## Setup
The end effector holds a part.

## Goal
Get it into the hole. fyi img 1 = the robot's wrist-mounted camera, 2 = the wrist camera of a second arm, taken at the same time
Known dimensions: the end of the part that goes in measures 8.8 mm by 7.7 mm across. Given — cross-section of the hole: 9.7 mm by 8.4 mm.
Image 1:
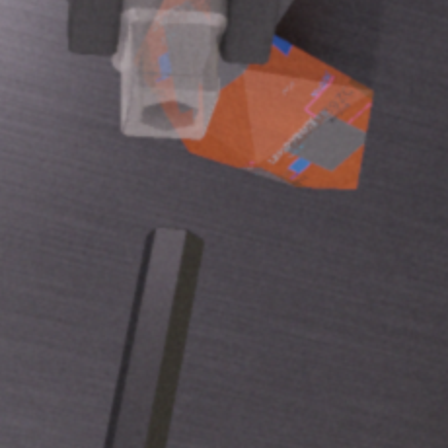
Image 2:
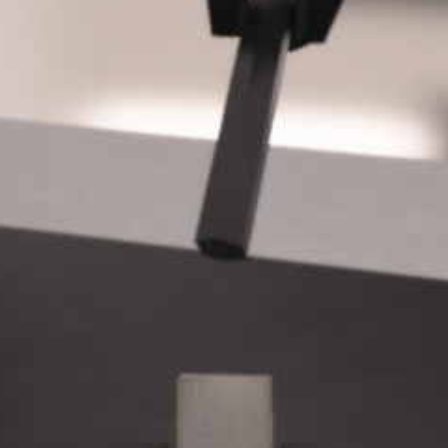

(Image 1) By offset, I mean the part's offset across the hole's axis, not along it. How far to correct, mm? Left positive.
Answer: 0.8 mm
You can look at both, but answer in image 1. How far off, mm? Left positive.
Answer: -0.8 mm
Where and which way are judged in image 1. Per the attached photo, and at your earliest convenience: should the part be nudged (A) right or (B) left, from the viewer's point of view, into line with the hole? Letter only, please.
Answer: B
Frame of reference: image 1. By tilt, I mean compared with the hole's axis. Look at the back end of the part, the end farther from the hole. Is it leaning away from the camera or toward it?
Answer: Away
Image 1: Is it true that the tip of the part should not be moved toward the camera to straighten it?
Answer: Yes
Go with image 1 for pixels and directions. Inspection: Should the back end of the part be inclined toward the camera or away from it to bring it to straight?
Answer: The back end should be inclined 3° toward the camera.
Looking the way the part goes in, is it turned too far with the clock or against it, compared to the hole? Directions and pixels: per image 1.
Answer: With it
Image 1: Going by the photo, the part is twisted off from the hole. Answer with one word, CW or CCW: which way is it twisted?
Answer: CW
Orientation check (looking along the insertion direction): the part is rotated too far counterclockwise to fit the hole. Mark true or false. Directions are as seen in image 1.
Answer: False
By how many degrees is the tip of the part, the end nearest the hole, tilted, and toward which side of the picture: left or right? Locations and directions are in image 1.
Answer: 11° to the right
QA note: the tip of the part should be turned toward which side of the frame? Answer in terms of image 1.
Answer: Left
